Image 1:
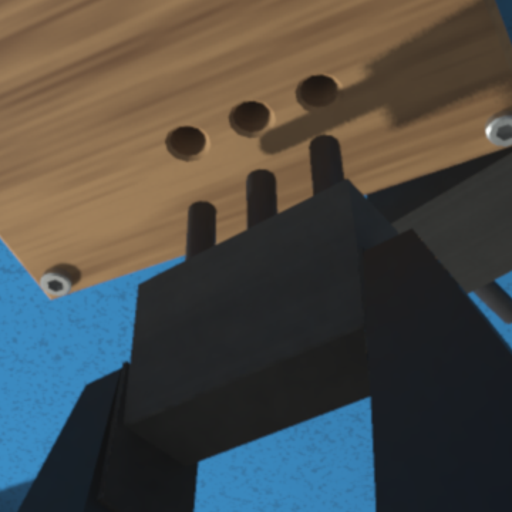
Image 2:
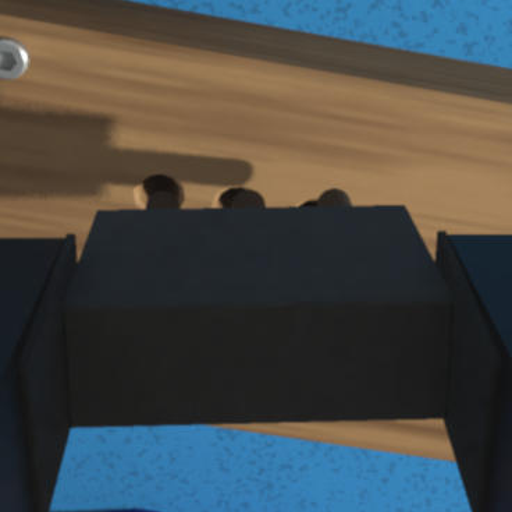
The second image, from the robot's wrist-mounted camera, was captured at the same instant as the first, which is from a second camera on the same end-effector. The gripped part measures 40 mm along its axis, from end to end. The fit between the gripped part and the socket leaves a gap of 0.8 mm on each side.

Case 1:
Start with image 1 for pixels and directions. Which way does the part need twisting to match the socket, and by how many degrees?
Clockwise, 11°
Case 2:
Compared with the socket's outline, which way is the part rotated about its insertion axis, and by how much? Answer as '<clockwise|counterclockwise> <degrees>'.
counterclockwise 11
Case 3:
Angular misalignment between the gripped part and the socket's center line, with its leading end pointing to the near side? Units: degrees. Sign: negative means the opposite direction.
+6
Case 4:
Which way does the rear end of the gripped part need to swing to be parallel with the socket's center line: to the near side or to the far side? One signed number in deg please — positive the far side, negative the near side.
-6
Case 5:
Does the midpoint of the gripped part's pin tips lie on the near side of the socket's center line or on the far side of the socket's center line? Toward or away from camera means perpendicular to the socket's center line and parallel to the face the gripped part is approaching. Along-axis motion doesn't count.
far side
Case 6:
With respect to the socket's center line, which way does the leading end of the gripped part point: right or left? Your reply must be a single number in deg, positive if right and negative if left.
-3
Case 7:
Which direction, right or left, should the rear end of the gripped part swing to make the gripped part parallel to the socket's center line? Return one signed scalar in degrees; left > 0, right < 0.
+3
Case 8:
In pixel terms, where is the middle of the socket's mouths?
[251, 119]
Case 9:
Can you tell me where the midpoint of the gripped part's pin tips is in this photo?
[261, 179]
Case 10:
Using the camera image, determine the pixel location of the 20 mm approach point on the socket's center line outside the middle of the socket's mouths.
[247, 195]
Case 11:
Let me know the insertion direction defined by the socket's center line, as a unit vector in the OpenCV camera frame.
[0.08, -0.56, 0.83]
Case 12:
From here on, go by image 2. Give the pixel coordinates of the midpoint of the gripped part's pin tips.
[248, 205]
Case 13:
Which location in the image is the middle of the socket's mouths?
[237, 207]
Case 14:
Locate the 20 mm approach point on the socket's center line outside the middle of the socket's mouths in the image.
[234, 282]
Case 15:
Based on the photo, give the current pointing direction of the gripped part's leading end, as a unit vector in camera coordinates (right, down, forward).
[-0.03, -0.24, 0.97]
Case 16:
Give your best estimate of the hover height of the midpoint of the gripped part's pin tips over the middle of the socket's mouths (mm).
9.2 mm
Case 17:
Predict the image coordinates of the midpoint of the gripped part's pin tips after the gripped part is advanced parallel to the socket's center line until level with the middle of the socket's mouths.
[248, 175]
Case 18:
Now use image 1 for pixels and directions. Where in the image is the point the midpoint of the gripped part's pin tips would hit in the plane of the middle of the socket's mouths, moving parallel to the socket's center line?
[262, 146]
